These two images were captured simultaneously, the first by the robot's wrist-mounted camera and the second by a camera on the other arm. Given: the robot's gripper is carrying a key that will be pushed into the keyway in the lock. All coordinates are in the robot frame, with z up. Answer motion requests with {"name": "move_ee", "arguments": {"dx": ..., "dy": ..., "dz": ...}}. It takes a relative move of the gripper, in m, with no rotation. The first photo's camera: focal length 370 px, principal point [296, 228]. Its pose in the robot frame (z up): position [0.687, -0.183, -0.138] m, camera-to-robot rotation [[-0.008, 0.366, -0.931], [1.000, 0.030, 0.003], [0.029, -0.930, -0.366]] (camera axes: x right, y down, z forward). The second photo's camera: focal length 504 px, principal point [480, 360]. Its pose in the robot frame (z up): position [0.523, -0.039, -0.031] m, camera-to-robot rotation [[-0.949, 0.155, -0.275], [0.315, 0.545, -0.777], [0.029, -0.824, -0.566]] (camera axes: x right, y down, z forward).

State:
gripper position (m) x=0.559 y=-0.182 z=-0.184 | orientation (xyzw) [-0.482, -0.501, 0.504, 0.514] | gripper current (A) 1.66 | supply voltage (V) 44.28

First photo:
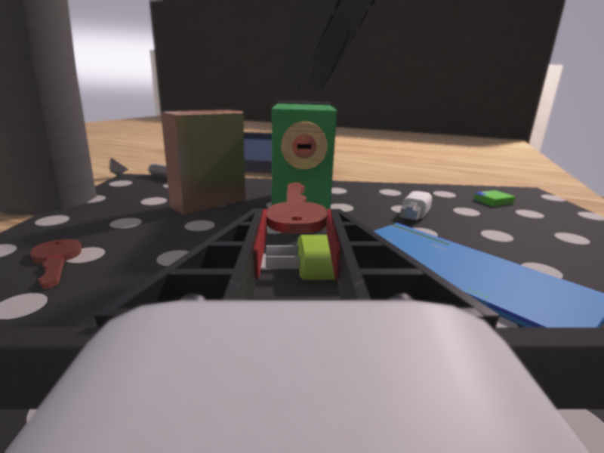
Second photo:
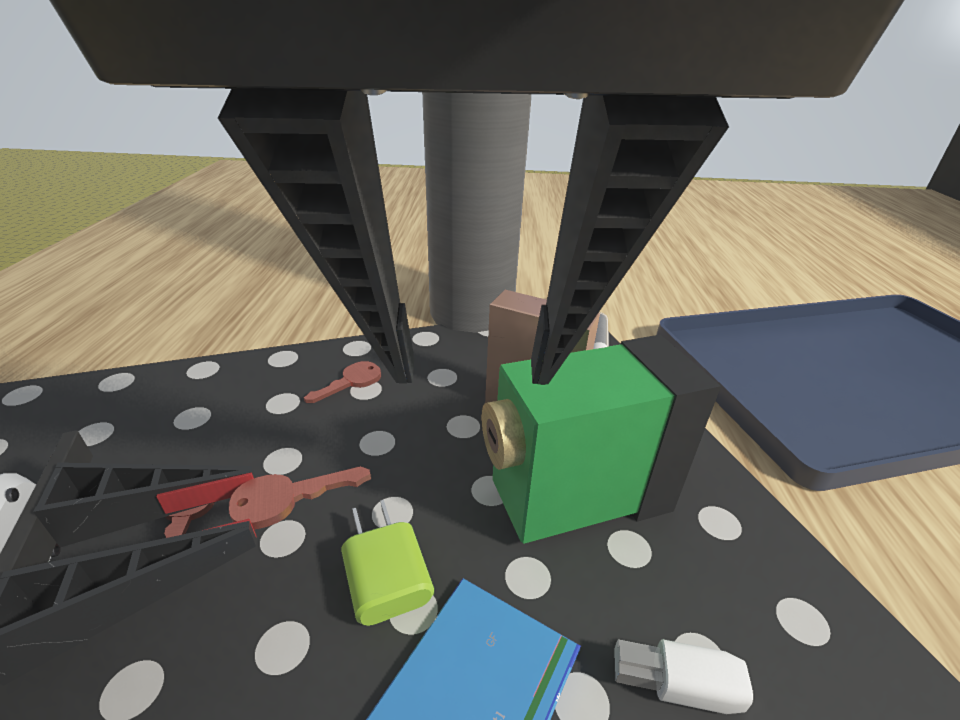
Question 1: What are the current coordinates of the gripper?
x=0.559 y=-0.182 z=-0.184
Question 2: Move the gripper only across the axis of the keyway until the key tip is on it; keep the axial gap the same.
{"name": "move_ee", "arguments": {"dx": 0.000, "dy": 0.004, "dz": 0.011}}
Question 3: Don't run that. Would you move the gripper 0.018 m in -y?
{"name": "move_ee", "arguments": {"dx": 0.000, "dy": -0.018, "dz": 0.000}}
